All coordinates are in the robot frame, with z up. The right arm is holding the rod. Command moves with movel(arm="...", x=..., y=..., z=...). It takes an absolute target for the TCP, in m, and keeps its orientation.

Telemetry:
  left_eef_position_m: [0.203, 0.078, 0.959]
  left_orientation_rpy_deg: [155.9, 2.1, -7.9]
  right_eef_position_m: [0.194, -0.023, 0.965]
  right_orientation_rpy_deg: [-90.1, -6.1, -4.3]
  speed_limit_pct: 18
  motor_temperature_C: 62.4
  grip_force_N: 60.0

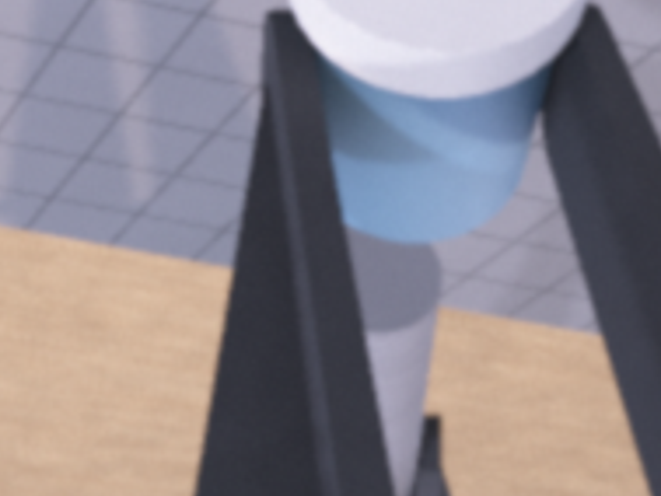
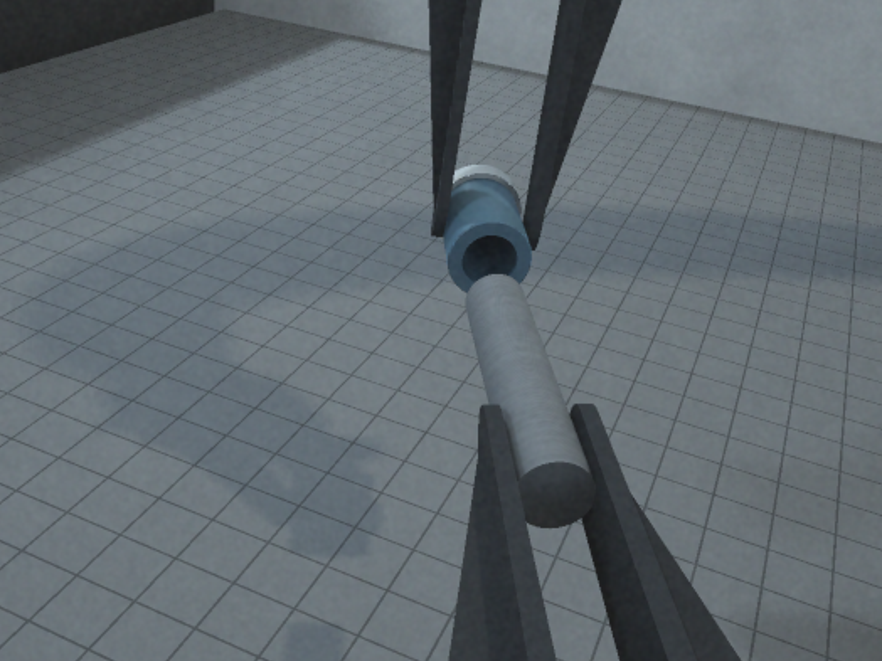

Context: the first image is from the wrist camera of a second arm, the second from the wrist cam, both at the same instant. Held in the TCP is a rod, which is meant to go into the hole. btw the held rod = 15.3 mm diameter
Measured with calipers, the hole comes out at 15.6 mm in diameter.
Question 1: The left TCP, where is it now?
[0.203, 0.078, 0.959]

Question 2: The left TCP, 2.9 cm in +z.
movel(arm="left", x=0.203, y=0.078, z=0.988)
